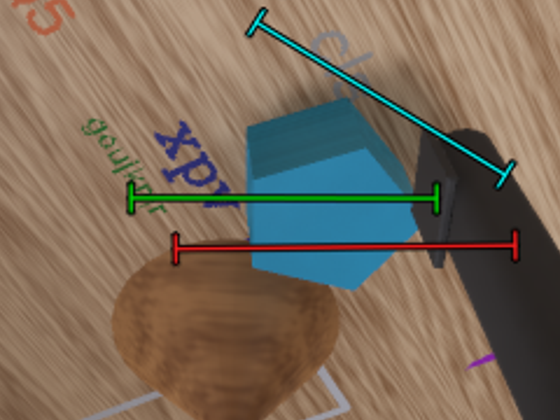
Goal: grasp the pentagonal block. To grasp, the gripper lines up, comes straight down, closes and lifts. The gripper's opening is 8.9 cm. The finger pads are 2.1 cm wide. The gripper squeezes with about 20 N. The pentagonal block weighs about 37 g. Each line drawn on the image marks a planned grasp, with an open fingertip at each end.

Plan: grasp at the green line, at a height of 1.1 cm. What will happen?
It's held firmly, and lifts cleanly.
